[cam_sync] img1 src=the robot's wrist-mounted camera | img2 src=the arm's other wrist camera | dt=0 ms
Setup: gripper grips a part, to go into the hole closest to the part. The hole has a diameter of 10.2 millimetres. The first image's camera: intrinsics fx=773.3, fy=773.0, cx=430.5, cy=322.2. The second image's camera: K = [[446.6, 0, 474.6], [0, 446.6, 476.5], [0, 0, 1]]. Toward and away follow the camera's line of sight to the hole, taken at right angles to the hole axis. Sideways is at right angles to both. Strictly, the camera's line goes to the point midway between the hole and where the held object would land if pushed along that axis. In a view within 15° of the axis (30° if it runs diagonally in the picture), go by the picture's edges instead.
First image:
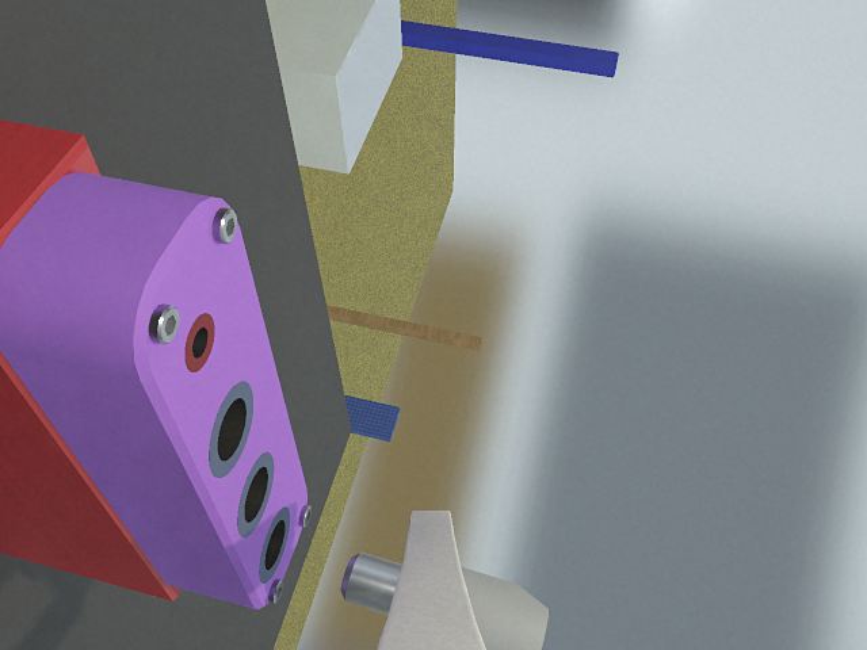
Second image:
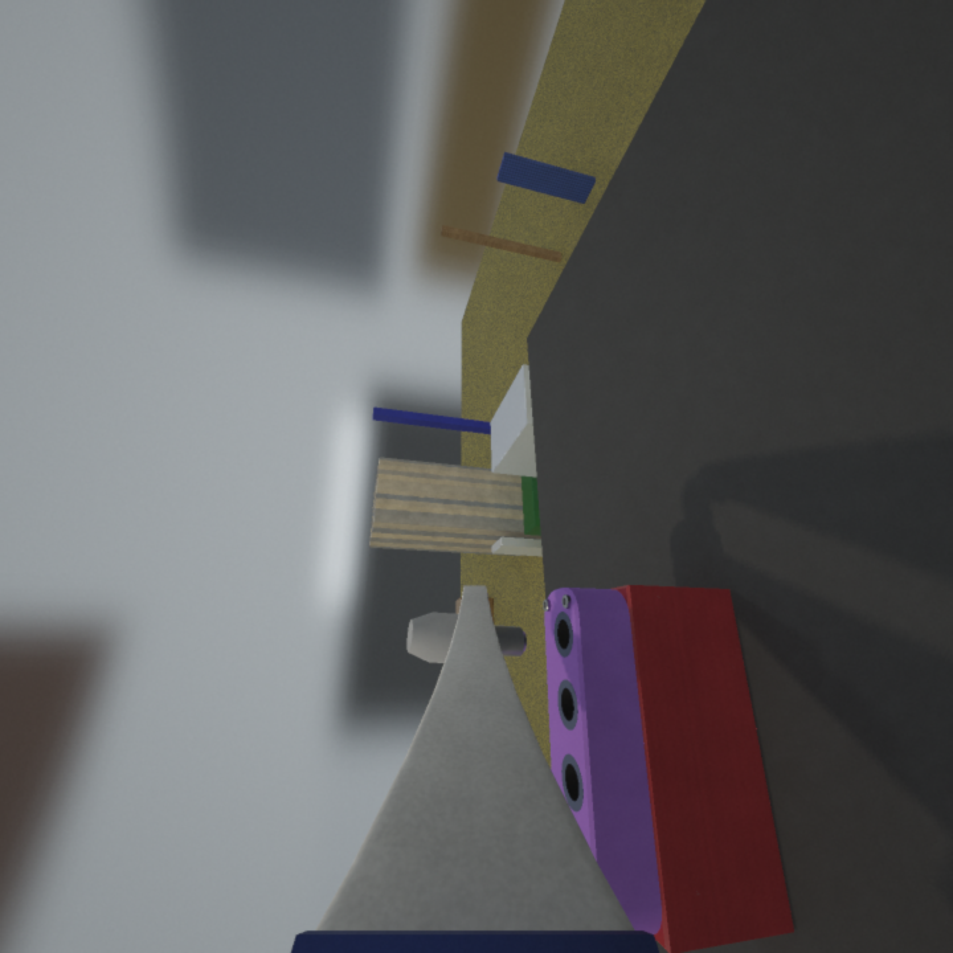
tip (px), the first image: (346, 574)
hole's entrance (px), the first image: (275, 544)
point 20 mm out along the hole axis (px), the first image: (369, 569)
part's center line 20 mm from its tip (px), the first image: (445, 605)
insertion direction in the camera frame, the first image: [-0.97, -0.20, 0.15]
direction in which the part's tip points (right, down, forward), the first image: [-0.96, -0.25, 0.14]
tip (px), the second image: (522, 641)
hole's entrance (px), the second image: (563, 634)
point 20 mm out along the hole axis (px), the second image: (510, 633)
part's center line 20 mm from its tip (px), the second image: (466, 638)
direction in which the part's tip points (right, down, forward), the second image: [0.96, 0.14, 0.25]
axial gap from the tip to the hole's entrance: 16.6 mm
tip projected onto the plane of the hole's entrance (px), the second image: (567, 642)
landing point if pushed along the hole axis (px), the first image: (267, 553)

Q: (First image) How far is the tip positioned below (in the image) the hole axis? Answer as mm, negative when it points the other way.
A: +2.0

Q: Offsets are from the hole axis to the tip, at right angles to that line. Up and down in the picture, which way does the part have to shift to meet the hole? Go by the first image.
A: Up

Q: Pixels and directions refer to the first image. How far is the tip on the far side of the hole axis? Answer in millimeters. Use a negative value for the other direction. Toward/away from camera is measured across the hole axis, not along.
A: -3.6

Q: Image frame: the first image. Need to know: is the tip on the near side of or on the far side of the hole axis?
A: near side

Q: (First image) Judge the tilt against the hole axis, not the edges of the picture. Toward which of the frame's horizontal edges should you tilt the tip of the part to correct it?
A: Toward the bottom edge

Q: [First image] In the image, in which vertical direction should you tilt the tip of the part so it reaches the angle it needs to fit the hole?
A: Down

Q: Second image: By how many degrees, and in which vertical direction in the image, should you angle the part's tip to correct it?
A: 2° up

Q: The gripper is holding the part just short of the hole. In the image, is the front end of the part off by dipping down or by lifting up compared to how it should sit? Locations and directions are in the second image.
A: down

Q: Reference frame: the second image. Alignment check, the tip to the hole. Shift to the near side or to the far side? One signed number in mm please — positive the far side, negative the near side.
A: +3.1

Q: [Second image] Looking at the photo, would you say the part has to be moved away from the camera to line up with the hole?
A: Yes
